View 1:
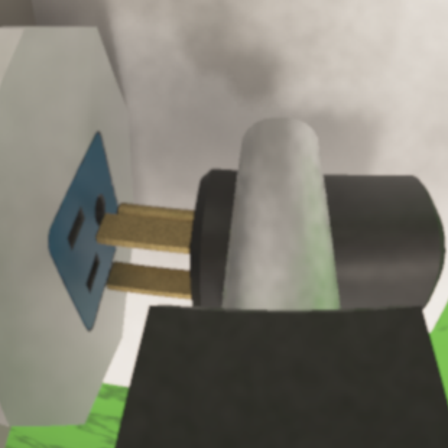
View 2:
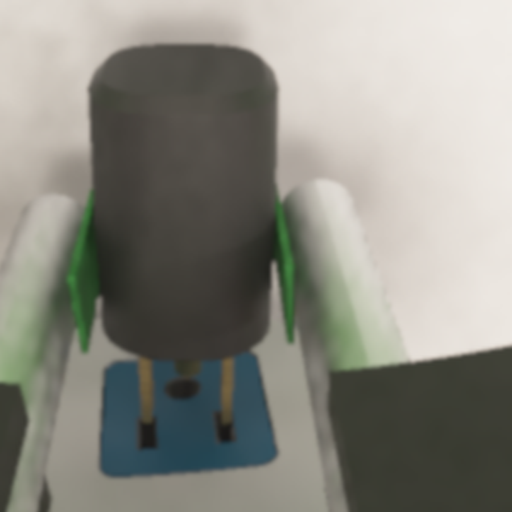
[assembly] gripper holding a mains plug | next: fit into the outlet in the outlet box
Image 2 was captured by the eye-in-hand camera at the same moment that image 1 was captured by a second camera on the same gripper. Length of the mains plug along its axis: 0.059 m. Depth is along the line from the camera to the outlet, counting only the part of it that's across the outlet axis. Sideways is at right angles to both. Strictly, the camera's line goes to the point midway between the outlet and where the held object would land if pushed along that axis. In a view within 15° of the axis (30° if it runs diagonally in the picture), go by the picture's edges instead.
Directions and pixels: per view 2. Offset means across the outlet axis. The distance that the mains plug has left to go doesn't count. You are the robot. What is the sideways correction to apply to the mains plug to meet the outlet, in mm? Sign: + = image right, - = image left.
-0.9 mm

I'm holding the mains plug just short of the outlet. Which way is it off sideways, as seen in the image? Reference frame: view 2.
Right.

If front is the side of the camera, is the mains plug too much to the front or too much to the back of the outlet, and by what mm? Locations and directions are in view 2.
Too much to the back, 0.8 mm.

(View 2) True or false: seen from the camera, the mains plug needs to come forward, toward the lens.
True

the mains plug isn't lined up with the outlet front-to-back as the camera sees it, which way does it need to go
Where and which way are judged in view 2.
forward, toward the camera

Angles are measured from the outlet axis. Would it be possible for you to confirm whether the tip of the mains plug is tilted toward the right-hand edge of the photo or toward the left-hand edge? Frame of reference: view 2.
It is tilted toward the left-hand edge.

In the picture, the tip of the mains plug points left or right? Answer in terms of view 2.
left

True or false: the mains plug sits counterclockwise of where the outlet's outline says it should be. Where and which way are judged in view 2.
False.
